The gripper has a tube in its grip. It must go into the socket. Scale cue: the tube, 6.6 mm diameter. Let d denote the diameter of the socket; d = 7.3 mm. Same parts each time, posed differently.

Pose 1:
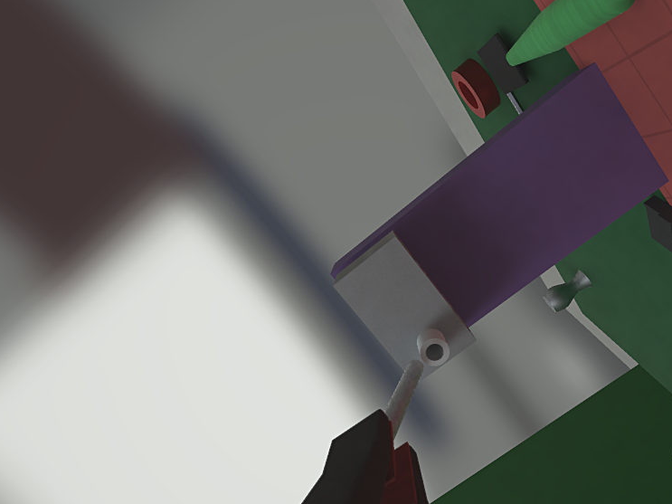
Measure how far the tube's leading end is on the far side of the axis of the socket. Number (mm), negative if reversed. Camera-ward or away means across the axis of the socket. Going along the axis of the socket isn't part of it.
3.1
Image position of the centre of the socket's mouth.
(434, 352)

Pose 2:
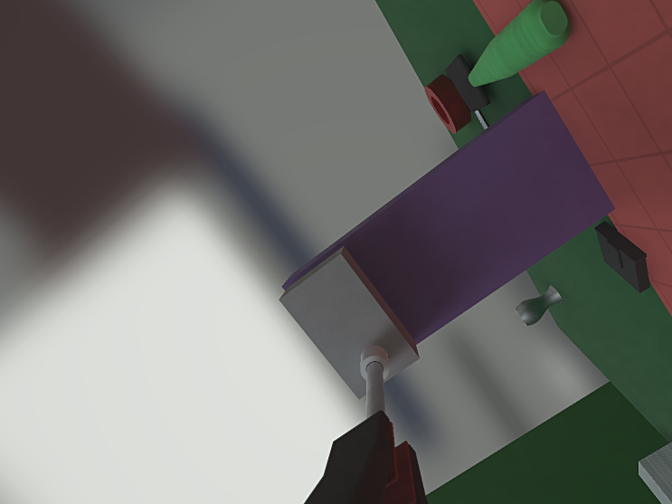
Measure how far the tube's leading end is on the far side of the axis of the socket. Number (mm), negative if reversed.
-0.1
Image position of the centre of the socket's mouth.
(374, 369)

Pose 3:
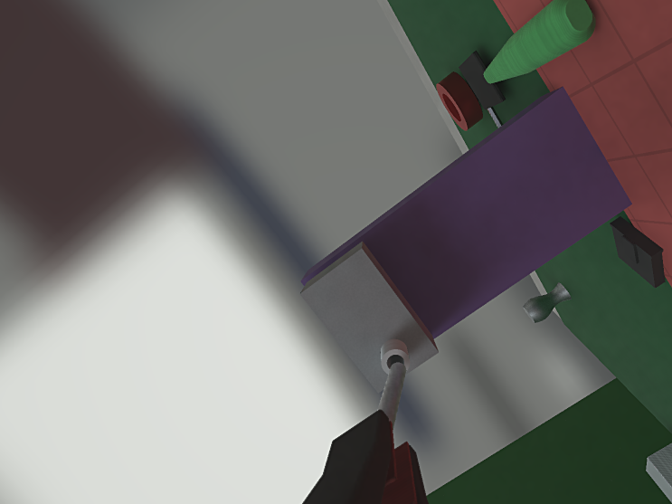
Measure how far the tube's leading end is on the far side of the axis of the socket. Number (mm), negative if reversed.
1.8
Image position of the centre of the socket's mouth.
(395, 362)

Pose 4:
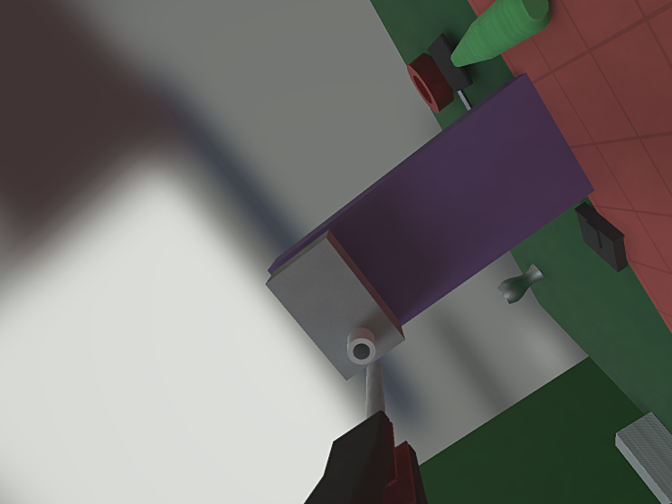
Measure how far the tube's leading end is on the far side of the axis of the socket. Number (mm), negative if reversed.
5.7
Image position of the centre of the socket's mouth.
(361, 351)

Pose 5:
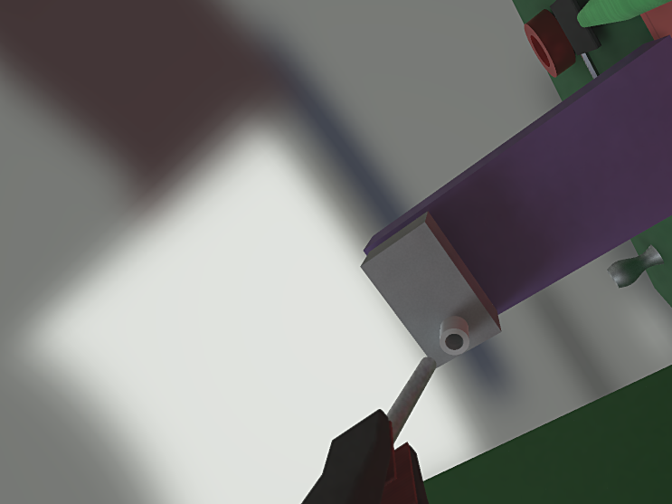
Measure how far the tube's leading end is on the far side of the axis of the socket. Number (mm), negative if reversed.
7.0
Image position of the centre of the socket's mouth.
(454, 341)

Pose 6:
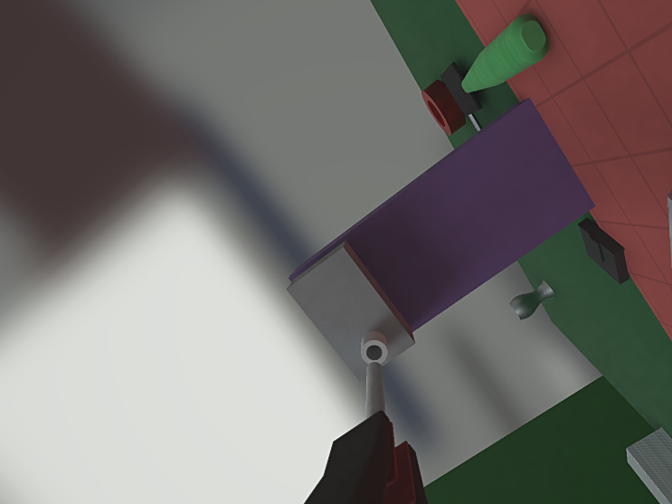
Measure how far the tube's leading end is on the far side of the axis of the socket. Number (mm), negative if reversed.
0.0
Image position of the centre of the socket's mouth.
(374, 352)

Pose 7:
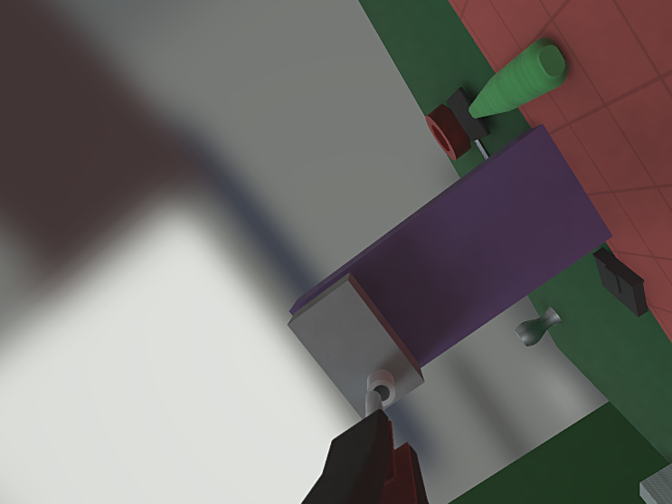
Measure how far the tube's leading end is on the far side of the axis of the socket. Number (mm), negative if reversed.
1.0
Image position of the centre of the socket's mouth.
(381, 393)

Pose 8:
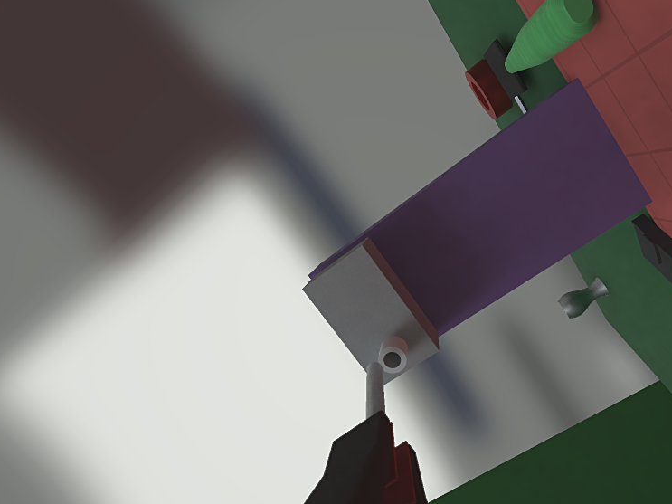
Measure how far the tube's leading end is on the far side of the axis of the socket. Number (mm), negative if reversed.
3.6
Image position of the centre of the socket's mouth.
(392, 360)
